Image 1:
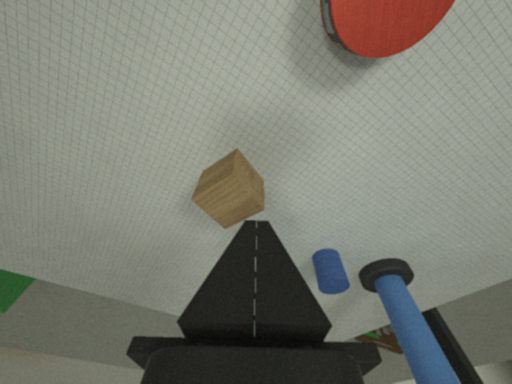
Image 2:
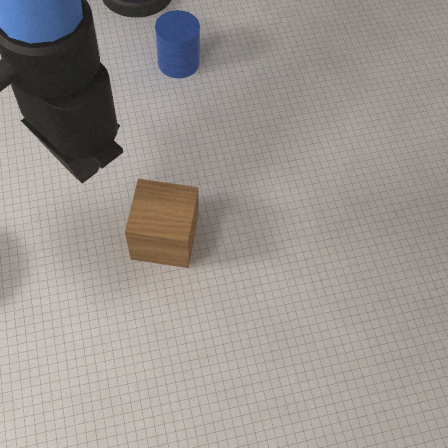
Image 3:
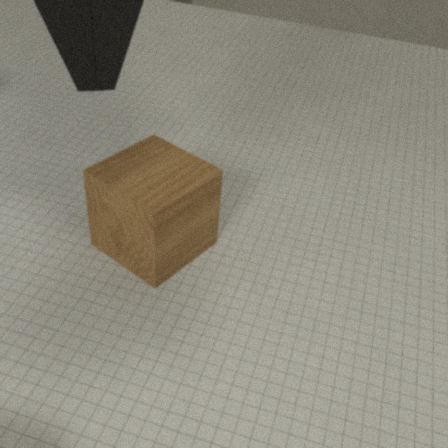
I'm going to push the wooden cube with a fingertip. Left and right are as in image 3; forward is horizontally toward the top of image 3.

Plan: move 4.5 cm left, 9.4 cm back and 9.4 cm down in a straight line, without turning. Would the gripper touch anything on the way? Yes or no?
No
